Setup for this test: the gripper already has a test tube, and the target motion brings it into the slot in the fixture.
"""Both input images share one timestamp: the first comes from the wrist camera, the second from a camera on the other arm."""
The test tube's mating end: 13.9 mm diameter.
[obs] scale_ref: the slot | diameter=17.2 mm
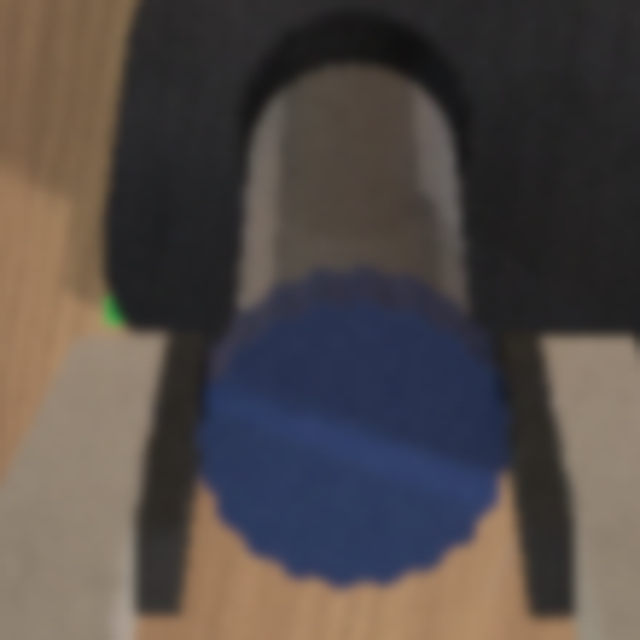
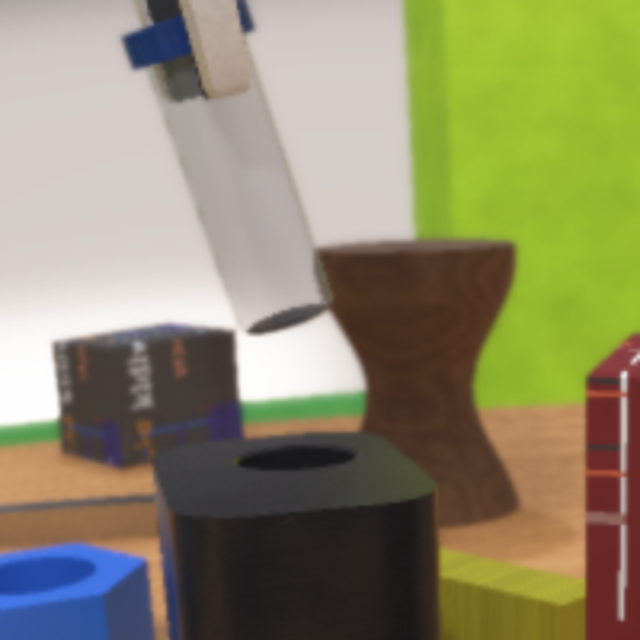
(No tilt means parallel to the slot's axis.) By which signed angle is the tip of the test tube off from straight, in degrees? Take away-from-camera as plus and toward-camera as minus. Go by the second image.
+6.8°
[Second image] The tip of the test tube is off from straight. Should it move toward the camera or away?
toward
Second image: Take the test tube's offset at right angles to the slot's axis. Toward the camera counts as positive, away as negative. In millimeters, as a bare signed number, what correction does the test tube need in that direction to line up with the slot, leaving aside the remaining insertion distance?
-0.8
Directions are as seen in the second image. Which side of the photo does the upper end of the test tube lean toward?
The left.
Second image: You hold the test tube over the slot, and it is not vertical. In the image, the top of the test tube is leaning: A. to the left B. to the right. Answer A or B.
A
